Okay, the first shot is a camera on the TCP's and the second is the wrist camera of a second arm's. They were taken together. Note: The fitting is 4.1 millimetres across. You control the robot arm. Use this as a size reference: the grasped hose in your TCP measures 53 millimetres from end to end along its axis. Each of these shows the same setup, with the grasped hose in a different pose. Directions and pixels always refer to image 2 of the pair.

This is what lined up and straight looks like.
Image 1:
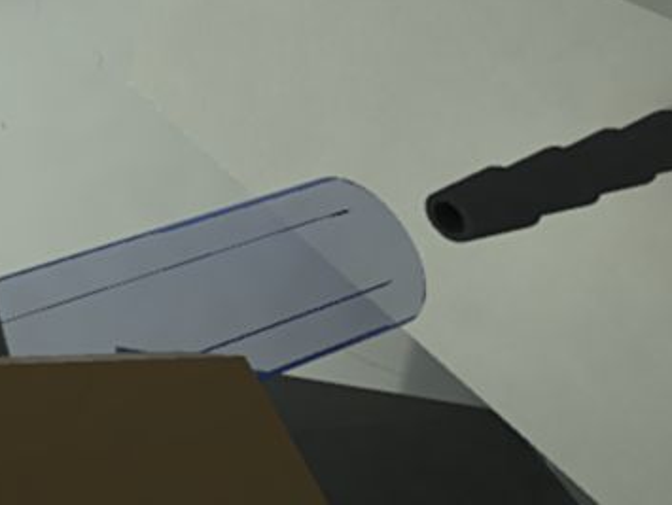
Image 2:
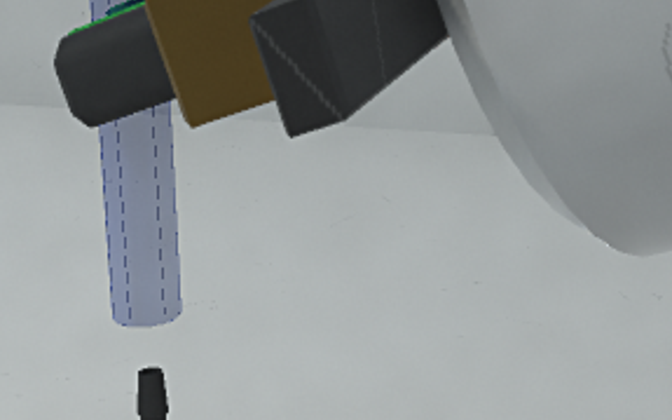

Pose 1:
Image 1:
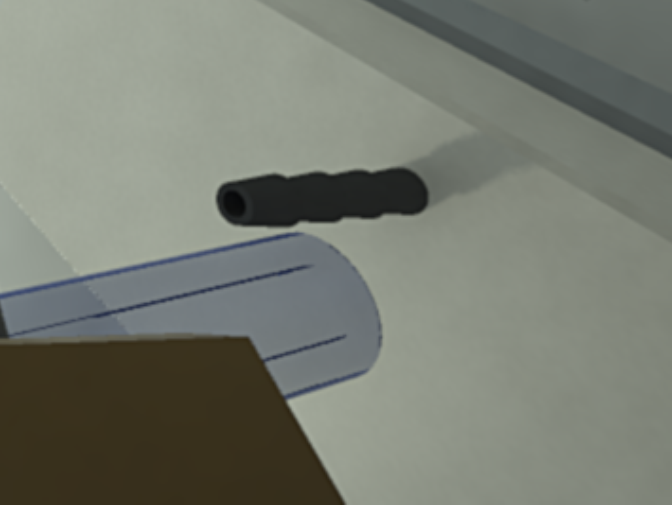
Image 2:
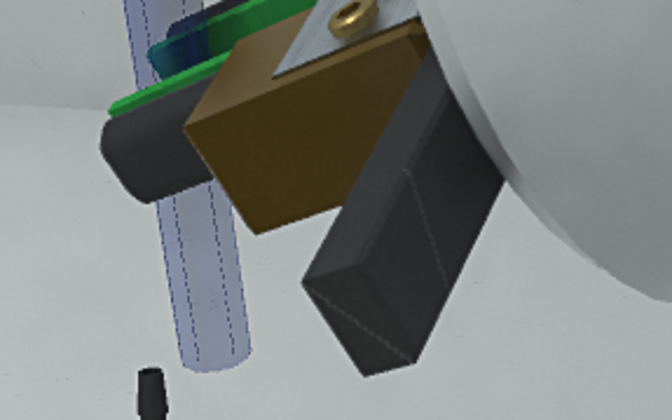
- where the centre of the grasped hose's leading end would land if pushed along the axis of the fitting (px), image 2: (217, 377)

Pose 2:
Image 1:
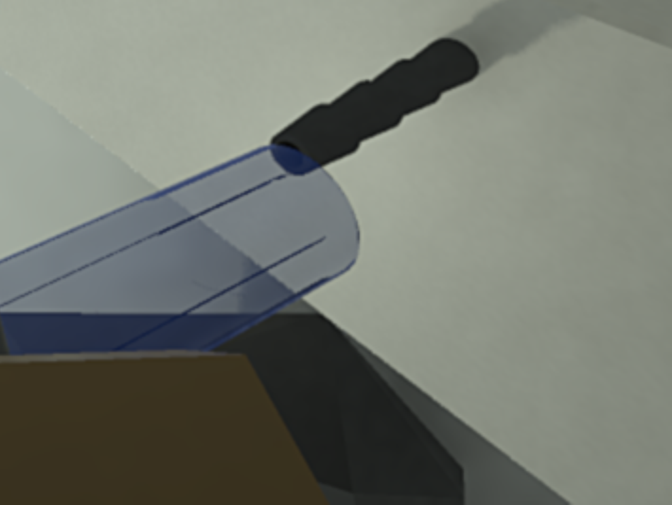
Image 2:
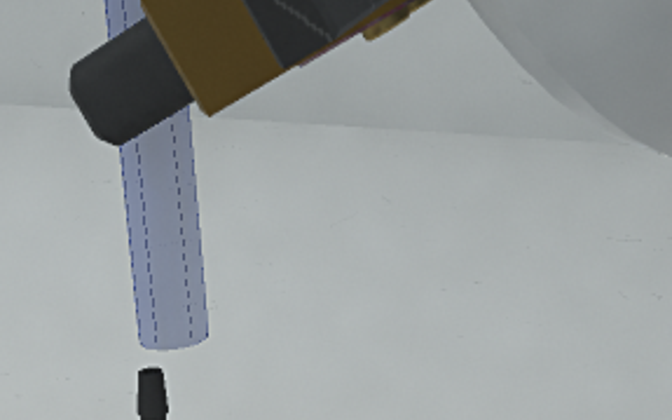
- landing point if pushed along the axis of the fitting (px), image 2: (175, 373)
